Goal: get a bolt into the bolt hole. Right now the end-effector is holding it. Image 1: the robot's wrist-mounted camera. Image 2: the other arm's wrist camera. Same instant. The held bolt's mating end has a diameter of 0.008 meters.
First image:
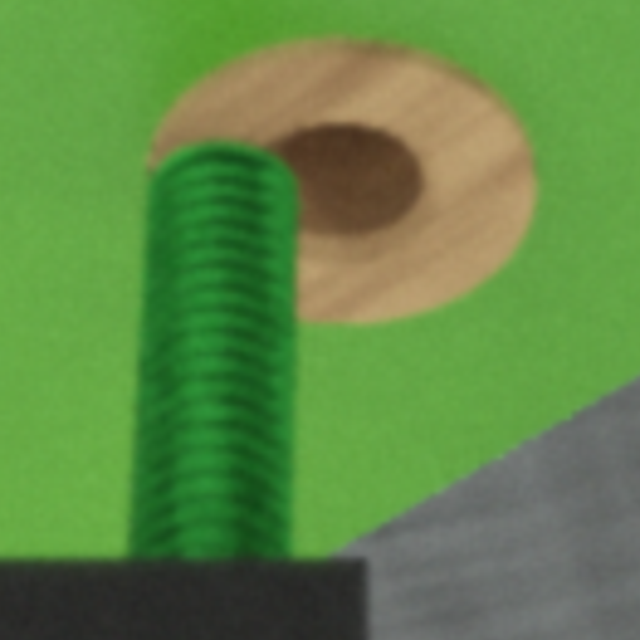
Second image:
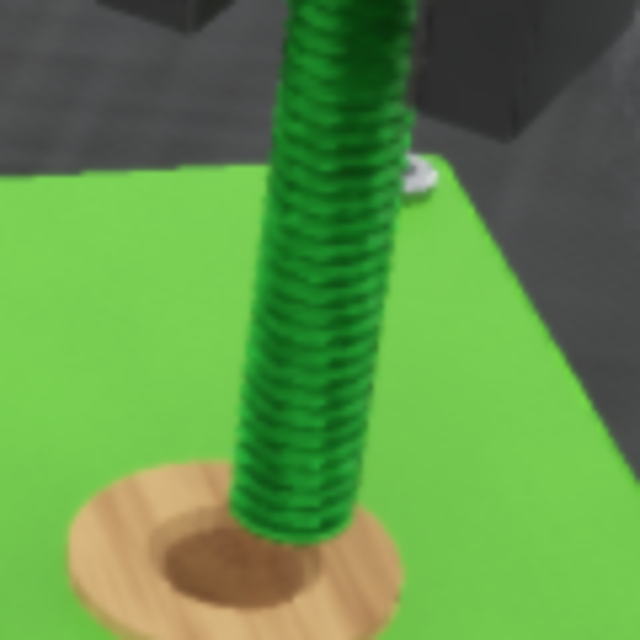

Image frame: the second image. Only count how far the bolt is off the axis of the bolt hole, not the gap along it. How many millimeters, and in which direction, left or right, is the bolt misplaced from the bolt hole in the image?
2.9 mm, right

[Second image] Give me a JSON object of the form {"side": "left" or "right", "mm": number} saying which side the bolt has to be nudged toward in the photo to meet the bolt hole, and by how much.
{"side": "left", "mm": 2.9}

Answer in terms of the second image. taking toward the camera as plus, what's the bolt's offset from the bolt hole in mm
-5.3 mm
